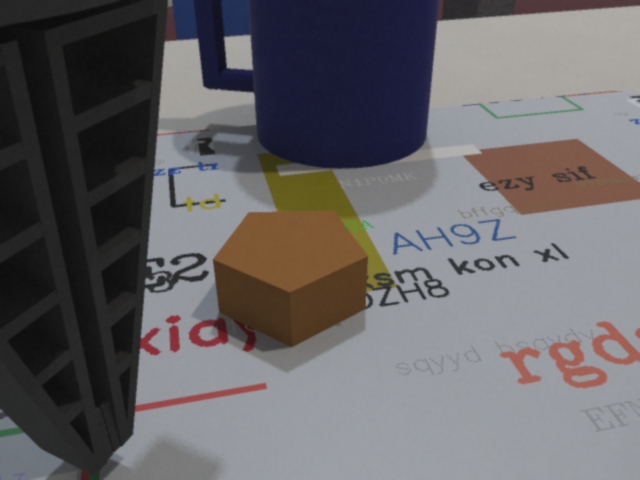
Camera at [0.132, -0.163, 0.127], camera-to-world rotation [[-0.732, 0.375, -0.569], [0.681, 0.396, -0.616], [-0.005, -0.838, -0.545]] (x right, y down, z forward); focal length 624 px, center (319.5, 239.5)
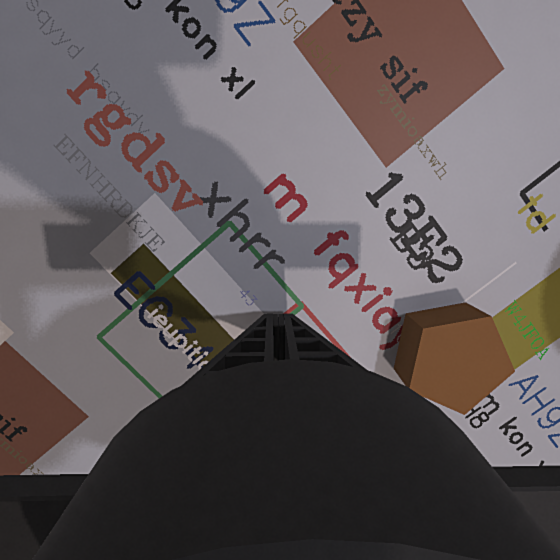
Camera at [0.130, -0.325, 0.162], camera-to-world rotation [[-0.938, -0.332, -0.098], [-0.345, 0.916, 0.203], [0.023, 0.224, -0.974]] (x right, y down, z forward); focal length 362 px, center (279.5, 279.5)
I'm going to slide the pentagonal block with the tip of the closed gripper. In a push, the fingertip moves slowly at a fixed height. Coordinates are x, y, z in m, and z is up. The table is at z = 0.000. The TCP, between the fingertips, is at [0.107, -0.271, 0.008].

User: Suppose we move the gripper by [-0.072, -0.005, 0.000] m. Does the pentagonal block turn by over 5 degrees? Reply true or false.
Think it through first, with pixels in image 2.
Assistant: The push goes from [278, 330] to [427, 369].
In image 2, it goes mostly right.
The center of mass is at [449, 355]. Projected to the push's height, it's at [446, 352].
The push's line passes below the center of mass.
Pushing right, below the center of mass, turns it counterclockwise.
Answer: true
